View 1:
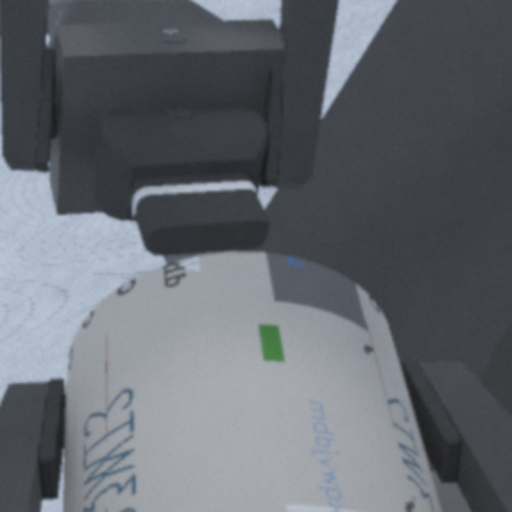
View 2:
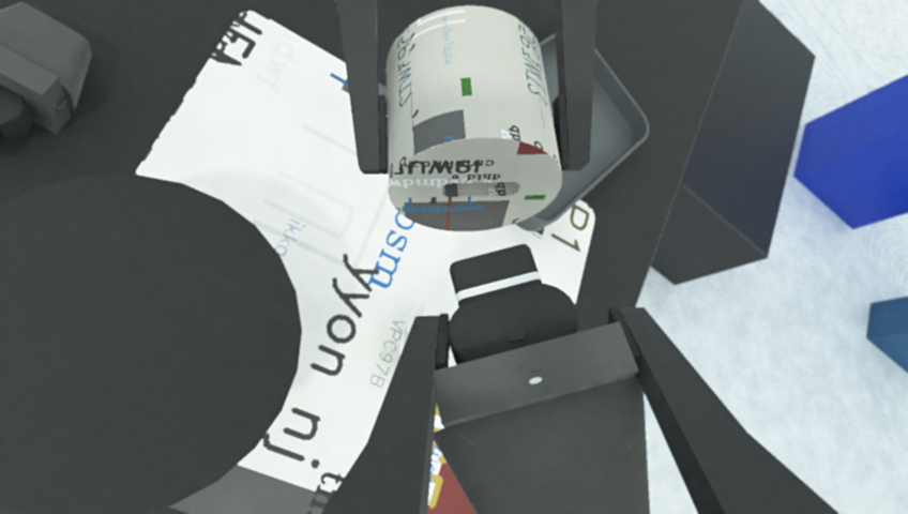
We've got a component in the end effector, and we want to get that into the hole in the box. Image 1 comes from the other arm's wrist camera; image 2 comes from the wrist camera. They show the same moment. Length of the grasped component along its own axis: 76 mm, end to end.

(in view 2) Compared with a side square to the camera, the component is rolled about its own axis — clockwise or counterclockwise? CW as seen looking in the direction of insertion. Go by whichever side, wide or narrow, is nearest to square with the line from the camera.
clockwise
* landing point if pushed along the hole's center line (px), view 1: (221, 345)
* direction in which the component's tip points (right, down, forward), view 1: [0.18, 0.69, -0.70]
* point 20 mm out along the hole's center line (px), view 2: (486, 245)
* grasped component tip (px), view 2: (488, 257)
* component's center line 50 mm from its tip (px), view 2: (541, 429)
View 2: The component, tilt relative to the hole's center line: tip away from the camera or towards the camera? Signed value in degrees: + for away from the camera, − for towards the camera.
-1
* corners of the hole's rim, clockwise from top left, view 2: (442, 183), (521, 181), (517, 195), (441, 197)
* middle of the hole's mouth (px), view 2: (480, 189)
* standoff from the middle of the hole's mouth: 26.9 mm
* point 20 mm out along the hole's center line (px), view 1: (208, 285)
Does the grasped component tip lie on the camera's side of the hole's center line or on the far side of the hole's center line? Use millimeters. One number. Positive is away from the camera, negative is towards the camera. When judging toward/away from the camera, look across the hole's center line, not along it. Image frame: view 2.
-5.7
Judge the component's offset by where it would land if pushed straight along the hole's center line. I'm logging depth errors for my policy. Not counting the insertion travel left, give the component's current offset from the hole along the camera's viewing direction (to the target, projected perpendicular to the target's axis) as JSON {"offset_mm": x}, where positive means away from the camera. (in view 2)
{"offset_mm": -5.7}
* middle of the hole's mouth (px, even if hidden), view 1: (217, 367)
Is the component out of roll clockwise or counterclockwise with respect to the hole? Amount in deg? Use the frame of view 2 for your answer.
counterclockwise, 8°
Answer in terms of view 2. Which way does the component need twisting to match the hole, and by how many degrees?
Clockwise, 8°
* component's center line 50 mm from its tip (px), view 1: (151, 93)
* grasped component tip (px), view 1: (208, 238)
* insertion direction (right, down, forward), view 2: [-0.06, -0.90, 0.43]
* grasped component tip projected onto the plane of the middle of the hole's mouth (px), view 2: (481, 179)
